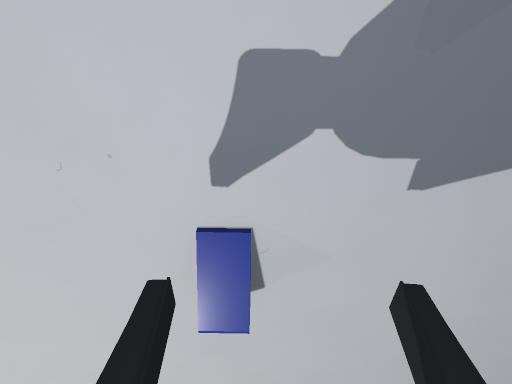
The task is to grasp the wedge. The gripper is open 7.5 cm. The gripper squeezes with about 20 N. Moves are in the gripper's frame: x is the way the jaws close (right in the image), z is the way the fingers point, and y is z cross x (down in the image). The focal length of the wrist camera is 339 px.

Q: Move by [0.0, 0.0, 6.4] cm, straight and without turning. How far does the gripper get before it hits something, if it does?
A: About 5.2 cm
